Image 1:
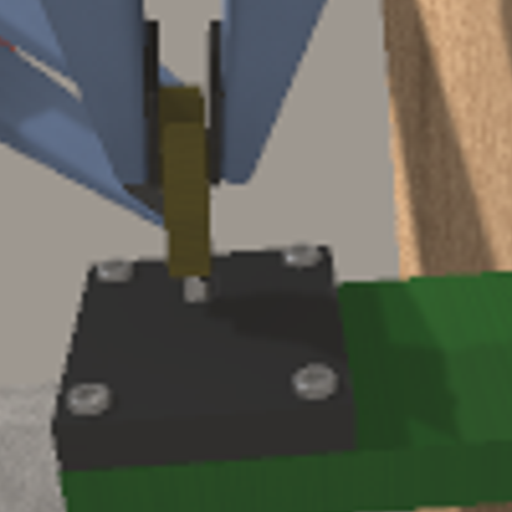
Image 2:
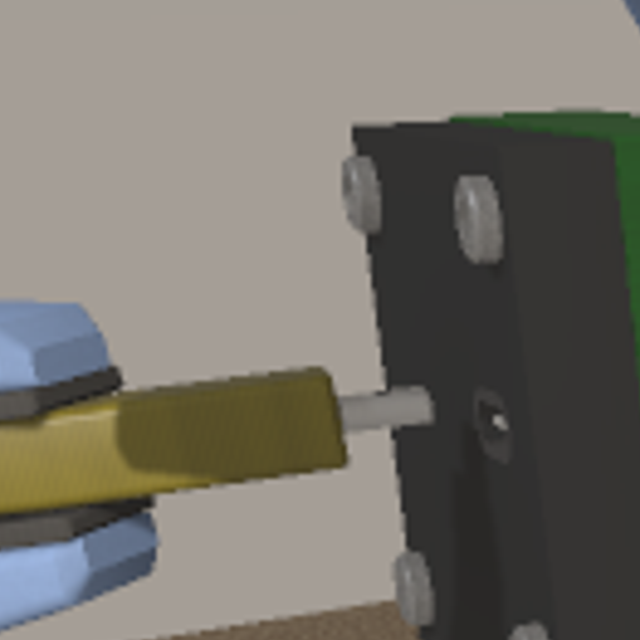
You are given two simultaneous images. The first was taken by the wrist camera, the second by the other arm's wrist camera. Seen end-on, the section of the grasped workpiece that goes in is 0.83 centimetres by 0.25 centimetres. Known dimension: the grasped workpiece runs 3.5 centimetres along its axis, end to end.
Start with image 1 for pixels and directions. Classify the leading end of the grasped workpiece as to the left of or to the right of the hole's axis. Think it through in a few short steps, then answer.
Tip at (191, 288), hole at (203, 287)
Gap along the axis ≈ 3.4 mm
Pushed straight in, it lands at (193, 305)
Its miss has a component of 11.2 px left
Scale that way ≈ 5.72 px/mm
Offset = 11.2 / 5.72 = 2.0 mm
Answer: Left

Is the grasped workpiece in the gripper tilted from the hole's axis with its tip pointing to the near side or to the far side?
Far side

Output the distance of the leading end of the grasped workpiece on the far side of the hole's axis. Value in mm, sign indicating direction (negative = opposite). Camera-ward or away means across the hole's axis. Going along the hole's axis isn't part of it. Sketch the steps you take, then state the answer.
Image 1: tip at (191, 288), hole at (203, 287)
Image 2: tip at (429, 403), hole at (492, 425)
Let g be the gap along the axis, d the offset away from image 1's camera, and s the offset to the right in image 1
s ≈ -2.0 mm
In image 1 it looks 0.1 mm out along the axis: 0.89 g + 0.46 d = 0.1
In image 2 it looks 4.6 mm out along the axis: 0.98 g - 0.21 d + 0.01 s = 4.6
Solving: g = 3.4 mm, d = -6.3 mm
Answer: -6.3

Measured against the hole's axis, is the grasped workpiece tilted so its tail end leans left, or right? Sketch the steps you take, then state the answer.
Tip at (191, 288)
30 mm back along its center line: (183, 133)
If it were straight, that would be at (172, 122)
The difference has a component of 10.0 px right
At about 6.32 px/mm, that's 10.0 / 6.32 = 1.6 mm
Its tail end leans asin(1.6 / 30) = 3° that way, so its tip points left
Answer: Right
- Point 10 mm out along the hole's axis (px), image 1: (197, 236)
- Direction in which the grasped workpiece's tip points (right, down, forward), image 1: [0.01, 0.77, 0.63]
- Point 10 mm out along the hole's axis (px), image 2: (362, 436)
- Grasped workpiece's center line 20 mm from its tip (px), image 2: (164, 438)
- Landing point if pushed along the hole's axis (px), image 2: (471, 399)
